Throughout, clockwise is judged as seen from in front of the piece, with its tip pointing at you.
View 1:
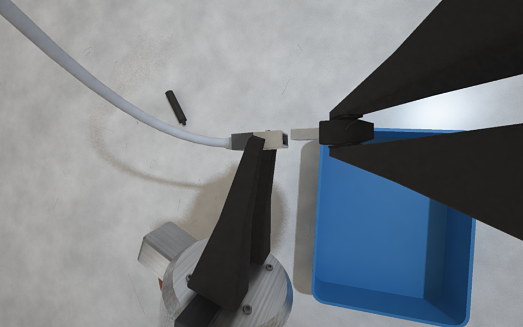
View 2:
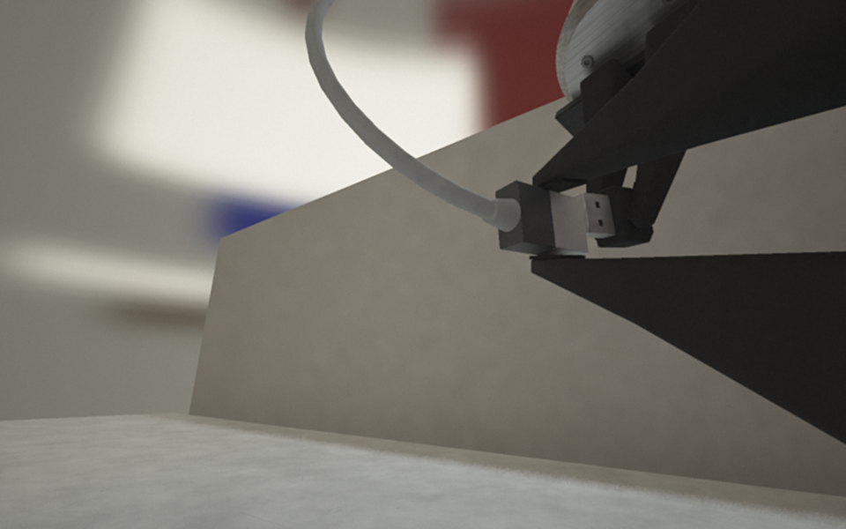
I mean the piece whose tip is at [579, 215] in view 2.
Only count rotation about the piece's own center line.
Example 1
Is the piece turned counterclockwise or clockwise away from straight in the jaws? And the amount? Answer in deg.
Clockwise, 3°
